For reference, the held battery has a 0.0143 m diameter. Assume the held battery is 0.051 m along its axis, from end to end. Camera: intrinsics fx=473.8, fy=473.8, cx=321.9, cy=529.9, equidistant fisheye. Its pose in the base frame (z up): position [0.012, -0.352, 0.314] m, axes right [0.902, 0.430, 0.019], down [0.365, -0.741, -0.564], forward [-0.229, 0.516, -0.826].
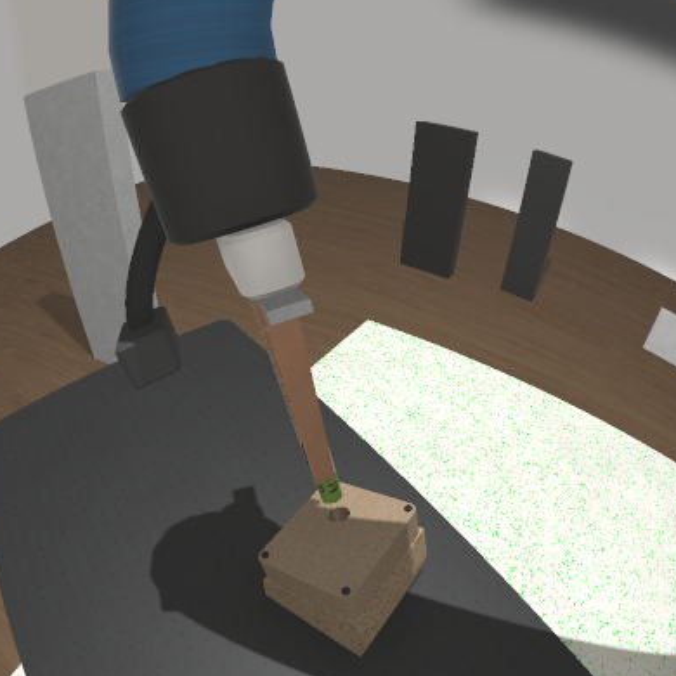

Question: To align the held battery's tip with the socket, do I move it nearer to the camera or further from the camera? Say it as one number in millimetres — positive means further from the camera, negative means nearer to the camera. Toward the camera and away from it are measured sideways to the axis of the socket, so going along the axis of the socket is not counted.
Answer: 0

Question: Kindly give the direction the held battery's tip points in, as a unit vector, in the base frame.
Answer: [0.37, -0.14, -0.92]

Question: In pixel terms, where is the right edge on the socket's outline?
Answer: (349, 511)

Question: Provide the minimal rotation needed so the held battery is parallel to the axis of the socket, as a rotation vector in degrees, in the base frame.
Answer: [5, 4, 1]

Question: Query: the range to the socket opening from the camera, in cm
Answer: 32.3 cm

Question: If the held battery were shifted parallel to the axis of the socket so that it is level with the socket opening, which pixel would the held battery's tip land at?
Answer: (337, 514)

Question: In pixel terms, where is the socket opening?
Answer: (339, 514)

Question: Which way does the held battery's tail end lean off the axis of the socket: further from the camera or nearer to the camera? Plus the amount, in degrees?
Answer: further, 7 degrees

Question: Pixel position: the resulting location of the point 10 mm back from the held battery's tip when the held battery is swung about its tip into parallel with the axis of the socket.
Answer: (328, 486)

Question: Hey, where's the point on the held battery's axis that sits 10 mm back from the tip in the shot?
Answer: (328, 485)

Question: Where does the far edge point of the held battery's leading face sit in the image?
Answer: (330, 491)

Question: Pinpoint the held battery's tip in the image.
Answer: (332, 497)

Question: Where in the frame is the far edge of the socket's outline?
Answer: (336, 507)
